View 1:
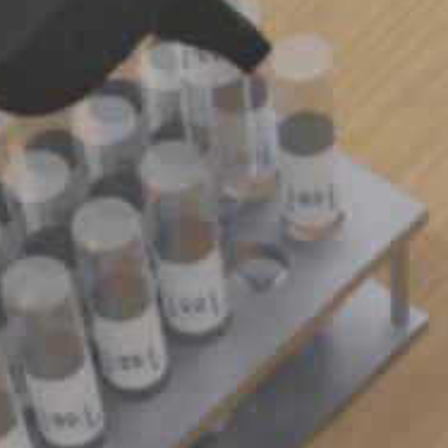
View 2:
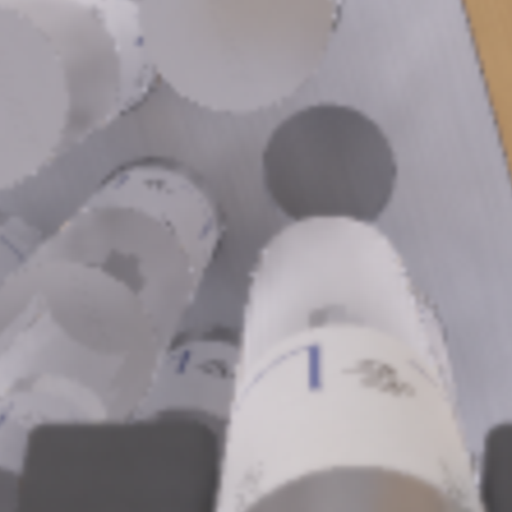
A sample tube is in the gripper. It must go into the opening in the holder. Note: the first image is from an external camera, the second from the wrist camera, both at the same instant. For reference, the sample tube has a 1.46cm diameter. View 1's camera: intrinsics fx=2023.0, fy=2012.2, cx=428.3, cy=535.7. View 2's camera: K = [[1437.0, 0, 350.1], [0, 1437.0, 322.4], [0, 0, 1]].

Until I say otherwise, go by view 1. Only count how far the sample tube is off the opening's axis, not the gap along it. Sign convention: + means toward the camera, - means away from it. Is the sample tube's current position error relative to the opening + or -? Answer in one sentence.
The error is +.

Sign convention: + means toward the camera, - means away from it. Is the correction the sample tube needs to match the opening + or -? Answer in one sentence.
The correction is -.

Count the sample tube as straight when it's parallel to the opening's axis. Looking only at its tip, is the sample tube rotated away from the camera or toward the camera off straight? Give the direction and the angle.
Away from the camera, 2°

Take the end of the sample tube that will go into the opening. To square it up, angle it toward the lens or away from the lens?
Toward the lens
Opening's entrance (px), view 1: (256, 268)
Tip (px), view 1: (229, 209)
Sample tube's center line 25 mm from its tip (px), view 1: (220, 139)
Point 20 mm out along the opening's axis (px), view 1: (250, 215)
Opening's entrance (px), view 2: (328, 172)
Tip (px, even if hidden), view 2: (326, 262)
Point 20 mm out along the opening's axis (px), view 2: (325, 200)
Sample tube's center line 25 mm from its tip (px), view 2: (332, 329)
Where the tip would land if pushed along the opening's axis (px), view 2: (330, 216)
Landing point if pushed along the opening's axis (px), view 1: (238, 277)
